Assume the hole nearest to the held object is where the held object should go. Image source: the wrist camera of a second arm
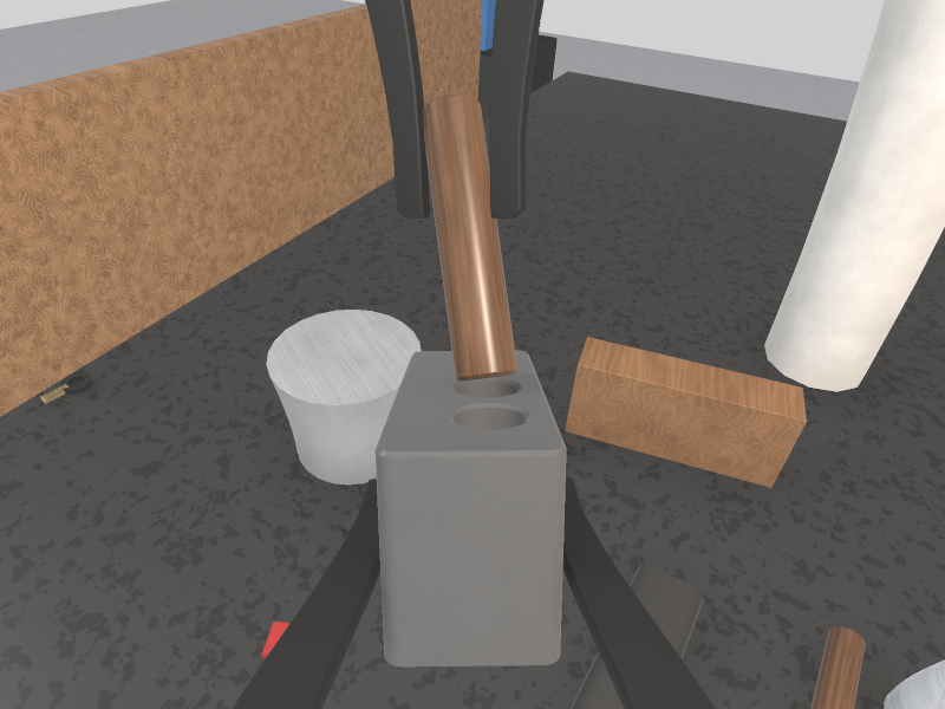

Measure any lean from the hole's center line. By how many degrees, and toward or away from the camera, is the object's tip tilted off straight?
17 degrees, toward the camera.
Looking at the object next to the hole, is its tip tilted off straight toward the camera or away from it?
Its tip is tilted off toward the camera.
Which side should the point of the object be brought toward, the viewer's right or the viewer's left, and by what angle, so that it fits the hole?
The viewer's left, 8°
